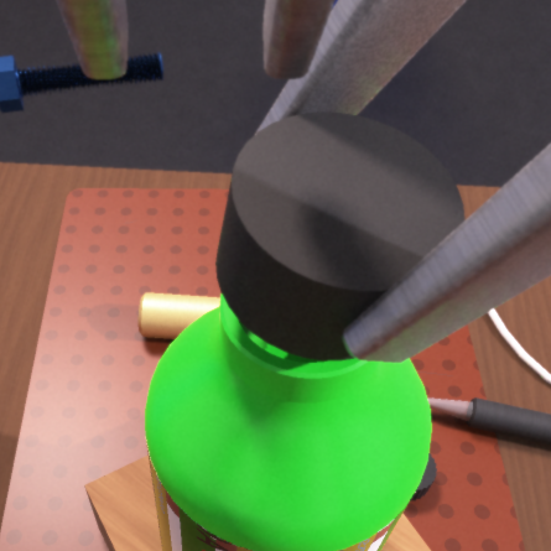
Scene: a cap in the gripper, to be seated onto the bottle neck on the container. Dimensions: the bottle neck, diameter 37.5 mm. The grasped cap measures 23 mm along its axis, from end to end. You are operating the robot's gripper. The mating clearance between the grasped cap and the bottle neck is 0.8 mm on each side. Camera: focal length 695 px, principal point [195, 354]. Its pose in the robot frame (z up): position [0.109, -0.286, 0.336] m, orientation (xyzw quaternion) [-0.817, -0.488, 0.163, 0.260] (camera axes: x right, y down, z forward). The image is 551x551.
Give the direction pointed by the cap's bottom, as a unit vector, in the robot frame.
[-0.14, -0.05, -0.99]

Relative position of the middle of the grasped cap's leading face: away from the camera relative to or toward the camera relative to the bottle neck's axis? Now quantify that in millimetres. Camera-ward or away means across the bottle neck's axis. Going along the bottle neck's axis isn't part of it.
0 mm

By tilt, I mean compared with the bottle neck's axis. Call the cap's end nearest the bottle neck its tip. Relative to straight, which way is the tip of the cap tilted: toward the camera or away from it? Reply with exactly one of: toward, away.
away

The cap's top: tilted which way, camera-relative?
Toward the camera.

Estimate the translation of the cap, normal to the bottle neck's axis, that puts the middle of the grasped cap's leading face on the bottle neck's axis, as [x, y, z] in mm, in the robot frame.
[-0.3, -1.1, 0.0]

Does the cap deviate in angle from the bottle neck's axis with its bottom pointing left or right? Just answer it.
Left

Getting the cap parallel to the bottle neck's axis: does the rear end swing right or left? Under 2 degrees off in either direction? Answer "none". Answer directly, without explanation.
Left

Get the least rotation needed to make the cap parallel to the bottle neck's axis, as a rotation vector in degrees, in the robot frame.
[3, -8, 0]

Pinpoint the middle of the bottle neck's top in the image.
[305, 305]

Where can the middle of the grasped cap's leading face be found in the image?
[316, 273]

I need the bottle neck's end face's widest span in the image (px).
166

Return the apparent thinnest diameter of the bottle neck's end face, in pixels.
126

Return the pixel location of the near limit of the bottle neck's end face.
[293, 371]

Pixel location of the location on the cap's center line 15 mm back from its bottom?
[335, 225]

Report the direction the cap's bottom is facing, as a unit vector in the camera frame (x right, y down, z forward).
[-0.09, 0.50, 0.86]

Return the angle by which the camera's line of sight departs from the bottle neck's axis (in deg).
40

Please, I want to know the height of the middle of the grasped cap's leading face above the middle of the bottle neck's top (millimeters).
10

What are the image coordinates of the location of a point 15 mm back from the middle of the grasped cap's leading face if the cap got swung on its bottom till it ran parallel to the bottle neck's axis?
[326, 219]

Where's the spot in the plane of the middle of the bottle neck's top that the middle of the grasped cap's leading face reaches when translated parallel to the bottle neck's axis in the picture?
[310, 304]
